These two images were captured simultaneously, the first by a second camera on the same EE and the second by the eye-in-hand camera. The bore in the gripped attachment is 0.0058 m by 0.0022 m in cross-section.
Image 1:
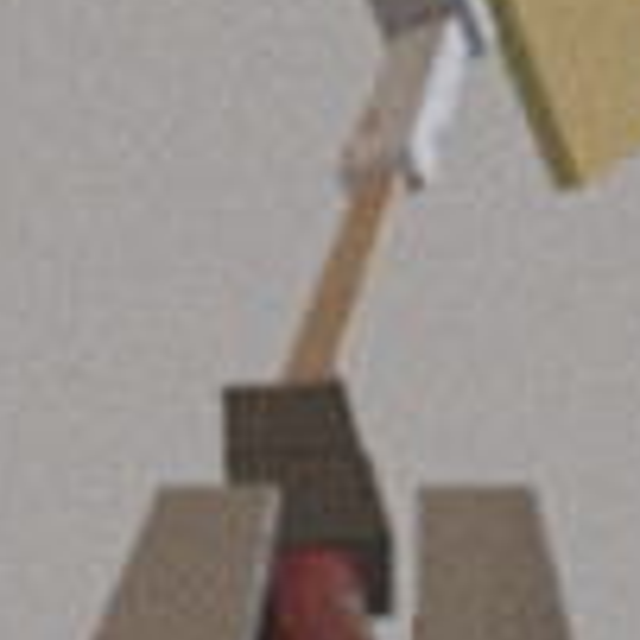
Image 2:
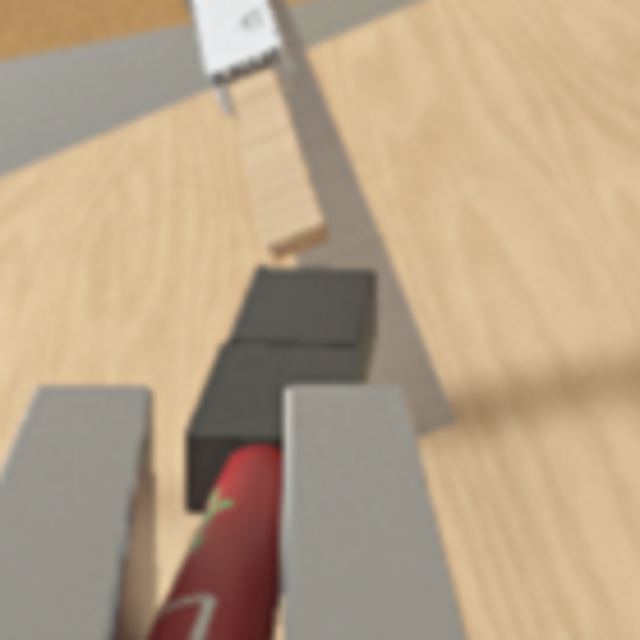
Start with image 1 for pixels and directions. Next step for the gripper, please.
Swing the gripped attachment's tail end 9° left and 6° to the far side, pivoting on its leading end. Turn it 22° counterclockwise, as seen from its tail end. Move the gripped attachment 0.9 mm right and 1.2 mm to the far side. Then guide it straight on.
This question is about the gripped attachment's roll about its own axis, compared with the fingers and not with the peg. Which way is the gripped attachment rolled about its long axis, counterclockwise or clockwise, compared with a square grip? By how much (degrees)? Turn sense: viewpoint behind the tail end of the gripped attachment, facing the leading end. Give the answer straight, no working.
0°
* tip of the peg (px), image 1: (309, 383)
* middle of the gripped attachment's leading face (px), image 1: (284, 420)
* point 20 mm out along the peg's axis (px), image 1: (278, 471)
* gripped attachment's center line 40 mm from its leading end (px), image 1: (320, 616)
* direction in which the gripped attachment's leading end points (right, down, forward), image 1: [-0.12, -0.35, 0.93]
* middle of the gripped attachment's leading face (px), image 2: (315, 303)
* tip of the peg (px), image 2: (298, 244)
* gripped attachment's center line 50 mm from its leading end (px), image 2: (229, 586)
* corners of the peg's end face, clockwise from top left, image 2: (272, 249), (319, 229), (323, 238), (276, 258)
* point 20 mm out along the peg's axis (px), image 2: (317, 315)
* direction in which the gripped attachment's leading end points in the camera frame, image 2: [0.12, -0.39, 0.91]
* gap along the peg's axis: 12.6 mm
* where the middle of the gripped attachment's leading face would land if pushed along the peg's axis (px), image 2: (303, 259)
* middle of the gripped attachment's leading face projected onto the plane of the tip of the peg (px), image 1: (303, 367)
